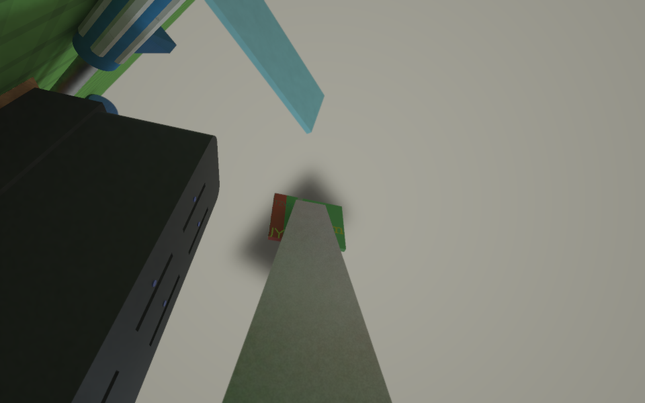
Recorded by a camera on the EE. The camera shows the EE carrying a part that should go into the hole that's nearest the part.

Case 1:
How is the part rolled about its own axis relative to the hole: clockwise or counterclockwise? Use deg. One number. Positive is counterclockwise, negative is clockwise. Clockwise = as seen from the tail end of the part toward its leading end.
-3
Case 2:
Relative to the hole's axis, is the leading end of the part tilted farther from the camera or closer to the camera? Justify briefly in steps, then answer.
If it were straight, the part would be seen about 89° from end-on
It's seen about 93° from end-on
Its tail end leans 93 - 89 = 4° farther from the camera, so its leading end points closer to the camera
So: Closer
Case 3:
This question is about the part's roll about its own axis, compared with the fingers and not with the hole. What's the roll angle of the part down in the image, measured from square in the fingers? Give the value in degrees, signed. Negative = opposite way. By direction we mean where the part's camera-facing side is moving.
+1
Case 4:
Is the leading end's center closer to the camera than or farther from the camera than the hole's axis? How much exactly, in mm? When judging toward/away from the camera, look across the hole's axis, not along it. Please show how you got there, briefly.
Leading end at (271, 214), hole at (195, 205)
Gap along the axis ≈ 29.6 mm
Pushed straight in, it lands at (197, 201)
Its miss has a component of 1.2 px farther from the camera
Scale that way ≈ 0.75 px/mm
Offset = 1.2 / 0.75 = 1.6 mm
So: Farther, 1.6 mm
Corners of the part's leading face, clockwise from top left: (274, 192), (268, 236), (267, 239), (273, 195)
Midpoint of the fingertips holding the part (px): (307, 211)
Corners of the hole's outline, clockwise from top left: (205, 182), (205, 186), (183, 233), (182, 229)
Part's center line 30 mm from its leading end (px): (339, 227)
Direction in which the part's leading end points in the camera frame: [-0.95, -0.20, -0.23]
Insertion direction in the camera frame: [-0.97, -0.19, -0.15]
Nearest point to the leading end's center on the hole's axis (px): (270, 219)
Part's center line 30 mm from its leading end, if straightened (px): (340, 226)
